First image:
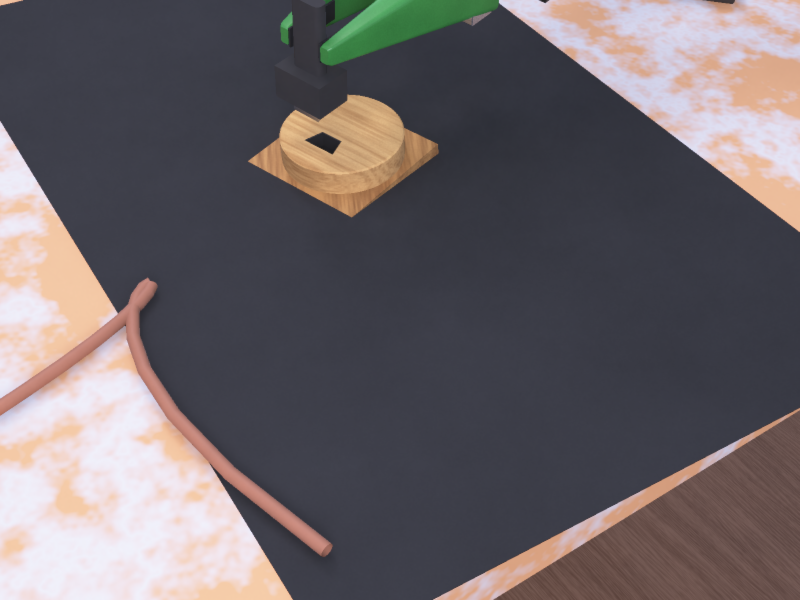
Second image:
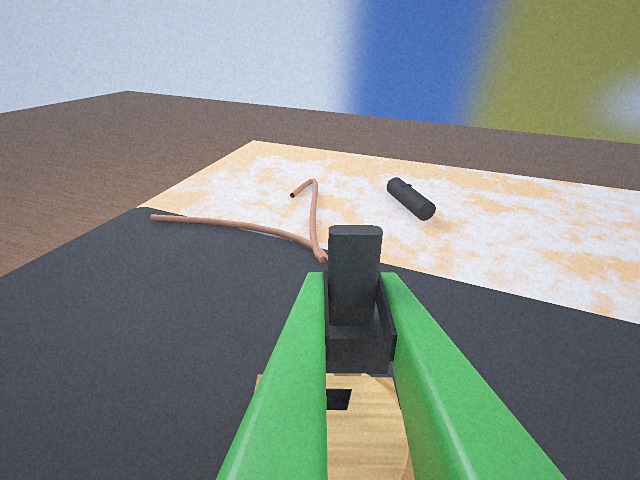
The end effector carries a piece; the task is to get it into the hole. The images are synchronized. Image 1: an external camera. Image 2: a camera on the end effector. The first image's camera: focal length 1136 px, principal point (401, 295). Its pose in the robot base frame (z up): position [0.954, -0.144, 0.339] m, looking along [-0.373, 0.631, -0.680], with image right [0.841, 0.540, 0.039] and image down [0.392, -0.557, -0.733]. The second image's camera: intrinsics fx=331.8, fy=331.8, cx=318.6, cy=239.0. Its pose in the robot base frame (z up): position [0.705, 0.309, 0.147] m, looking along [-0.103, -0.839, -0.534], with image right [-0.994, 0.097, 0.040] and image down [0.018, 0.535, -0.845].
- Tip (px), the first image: (312, 112)
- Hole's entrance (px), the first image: (325, 141)
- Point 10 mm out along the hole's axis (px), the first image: (323, 125)
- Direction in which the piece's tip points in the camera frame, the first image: [-0.03, 0.68, 0.73]
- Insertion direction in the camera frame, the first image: [0.02, 0.68, 0.73]
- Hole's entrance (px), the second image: (331, 398)
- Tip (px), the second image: (346, 367)
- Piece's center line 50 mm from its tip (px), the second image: (353, 263)
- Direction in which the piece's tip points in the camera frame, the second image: [0.00, 0.88, 0.48]
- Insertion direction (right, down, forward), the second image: [-0.04, 0.89, 0.45]
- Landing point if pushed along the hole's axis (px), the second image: (343, 395)
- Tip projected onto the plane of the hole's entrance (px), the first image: (314, 139)
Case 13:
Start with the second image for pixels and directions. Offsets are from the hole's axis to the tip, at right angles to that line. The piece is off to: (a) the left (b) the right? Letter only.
b
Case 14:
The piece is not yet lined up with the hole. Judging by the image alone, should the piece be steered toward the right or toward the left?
Toward the left
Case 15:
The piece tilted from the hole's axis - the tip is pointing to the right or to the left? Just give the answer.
Right
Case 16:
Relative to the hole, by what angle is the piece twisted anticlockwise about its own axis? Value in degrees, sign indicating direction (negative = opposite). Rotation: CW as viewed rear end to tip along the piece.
0
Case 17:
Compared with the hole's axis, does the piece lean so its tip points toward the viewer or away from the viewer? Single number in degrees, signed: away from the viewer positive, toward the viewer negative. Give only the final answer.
2
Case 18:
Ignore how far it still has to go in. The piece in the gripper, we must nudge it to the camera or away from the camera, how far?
To the camera, 2.4 mm.
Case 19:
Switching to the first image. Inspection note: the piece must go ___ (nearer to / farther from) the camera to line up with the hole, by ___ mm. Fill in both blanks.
Nearer to, 2.5 mm
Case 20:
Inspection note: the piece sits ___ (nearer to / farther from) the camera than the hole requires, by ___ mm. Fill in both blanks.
Farther from, 2.5 mm
